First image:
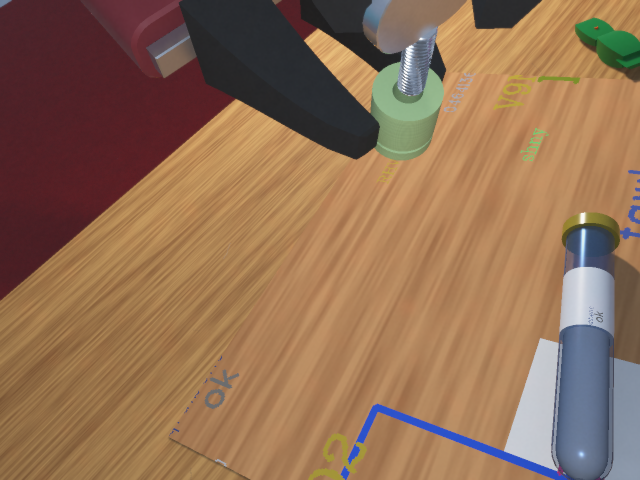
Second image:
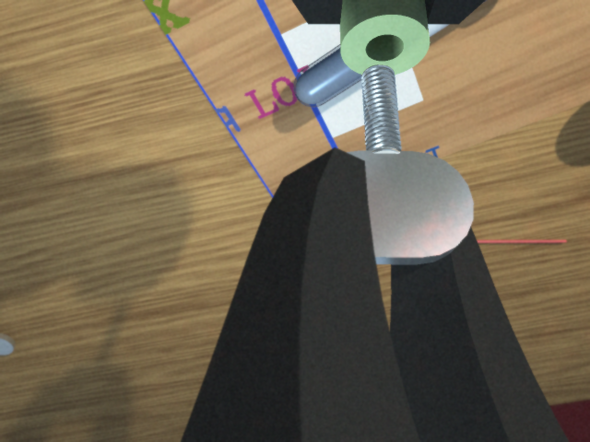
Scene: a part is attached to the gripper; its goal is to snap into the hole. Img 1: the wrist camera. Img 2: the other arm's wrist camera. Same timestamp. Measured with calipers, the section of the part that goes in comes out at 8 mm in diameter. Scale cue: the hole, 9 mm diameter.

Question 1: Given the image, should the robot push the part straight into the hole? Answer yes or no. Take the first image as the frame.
No. Move the part 0.6 mm left and 2.6 mm farther from the camera. Then guide it straight in.
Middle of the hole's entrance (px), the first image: [407, 90]
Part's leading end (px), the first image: [411, 85]
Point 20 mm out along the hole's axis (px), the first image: [416, 43]
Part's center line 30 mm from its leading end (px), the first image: [426, 4]
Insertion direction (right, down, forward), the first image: [0.03, 0.36, 0.93]
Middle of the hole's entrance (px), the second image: [384, 48]
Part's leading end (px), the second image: [378, 74]
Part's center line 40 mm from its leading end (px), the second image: [389, 231]
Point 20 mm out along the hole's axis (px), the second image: [390, 118]
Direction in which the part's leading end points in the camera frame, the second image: [0.00, -0.92, 0.40]
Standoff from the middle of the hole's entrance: 6.2 mm
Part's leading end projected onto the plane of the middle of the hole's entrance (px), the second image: [376, 54]
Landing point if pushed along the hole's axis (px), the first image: [408, 98]
